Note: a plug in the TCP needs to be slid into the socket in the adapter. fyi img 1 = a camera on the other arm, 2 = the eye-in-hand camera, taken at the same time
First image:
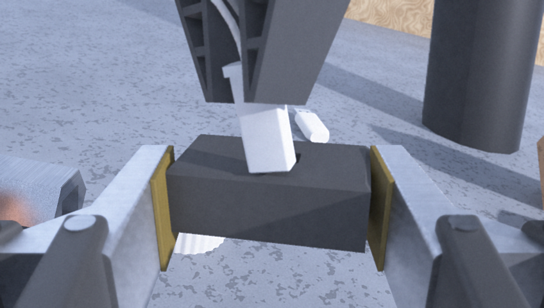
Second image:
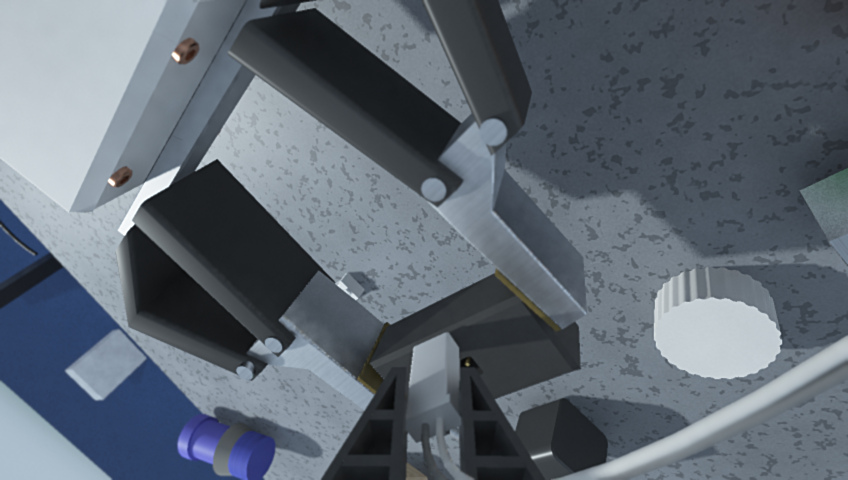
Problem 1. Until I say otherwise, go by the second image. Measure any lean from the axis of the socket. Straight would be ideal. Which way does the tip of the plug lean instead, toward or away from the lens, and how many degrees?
Away from the lens, 6°
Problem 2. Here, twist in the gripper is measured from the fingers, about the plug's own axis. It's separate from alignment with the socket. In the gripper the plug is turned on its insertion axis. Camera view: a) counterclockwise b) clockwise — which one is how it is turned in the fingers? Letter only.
a
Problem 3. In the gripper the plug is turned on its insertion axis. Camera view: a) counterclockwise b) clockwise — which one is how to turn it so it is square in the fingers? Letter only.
b
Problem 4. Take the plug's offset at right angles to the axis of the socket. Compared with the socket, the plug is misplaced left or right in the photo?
Left
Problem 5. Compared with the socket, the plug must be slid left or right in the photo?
Right
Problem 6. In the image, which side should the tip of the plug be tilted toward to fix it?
Right
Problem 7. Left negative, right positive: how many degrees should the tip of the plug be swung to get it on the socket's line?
10°
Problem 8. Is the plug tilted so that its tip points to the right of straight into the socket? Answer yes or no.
no
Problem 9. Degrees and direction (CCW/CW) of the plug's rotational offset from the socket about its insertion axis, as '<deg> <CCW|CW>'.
6 CW
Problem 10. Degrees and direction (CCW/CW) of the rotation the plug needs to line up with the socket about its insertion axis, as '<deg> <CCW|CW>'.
6 CCW
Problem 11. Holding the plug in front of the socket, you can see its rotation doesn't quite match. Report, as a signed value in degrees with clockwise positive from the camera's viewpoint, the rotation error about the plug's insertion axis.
+6 degrees
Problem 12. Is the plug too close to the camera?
Yes.
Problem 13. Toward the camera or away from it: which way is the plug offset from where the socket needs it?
Toward
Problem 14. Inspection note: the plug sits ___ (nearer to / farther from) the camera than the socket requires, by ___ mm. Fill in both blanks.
Nearer to, 5.9 mm
